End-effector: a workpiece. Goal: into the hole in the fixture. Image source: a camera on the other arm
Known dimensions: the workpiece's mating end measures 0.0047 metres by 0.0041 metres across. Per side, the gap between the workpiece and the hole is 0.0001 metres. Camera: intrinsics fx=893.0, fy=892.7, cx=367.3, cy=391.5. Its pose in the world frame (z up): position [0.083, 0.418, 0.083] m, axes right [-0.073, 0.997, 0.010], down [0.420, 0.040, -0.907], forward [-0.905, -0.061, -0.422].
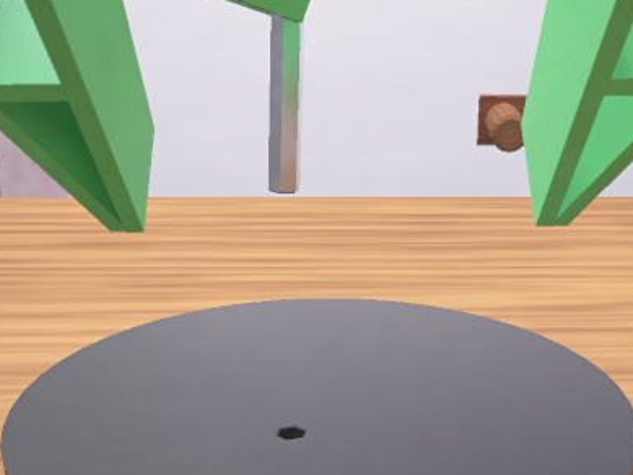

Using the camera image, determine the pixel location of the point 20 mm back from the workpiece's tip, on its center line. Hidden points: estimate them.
[287, 42]
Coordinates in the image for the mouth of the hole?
[290, 432]
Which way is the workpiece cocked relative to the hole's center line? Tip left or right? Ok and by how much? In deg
left, 3 degrees
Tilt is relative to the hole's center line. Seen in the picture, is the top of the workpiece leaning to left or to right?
right
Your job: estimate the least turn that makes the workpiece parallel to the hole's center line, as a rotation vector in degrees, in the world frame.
[3, 1, 0]
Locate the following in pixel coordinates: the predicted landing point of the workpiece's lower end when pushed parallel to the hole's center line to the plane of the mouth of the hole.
[290, 432]
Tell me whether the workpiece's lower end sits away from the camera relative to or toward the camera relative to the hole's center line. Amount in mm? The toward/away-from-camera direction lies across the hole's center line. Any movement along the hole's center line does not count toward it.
0 mm
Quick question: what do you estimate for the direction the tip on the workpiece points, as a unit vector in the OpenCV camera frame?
[-0.06, 0.91, 0.41]
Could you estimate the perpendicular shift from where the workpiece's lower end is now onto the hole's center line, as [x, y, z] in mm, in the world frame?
[0.0, 0.0, 0.0]
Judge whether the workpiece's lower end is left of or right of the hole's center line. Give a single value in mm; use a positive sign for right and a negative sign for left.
0
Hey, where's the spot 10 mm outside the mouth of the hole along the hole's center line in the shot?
[289, 375]
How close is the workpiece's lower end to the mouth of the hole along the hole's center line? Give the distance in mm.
39 mm
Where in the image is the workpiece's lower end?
[283, 191]
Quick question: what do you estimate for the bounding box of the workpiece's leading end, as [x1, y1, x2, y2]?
[268, 188, 299, 194]
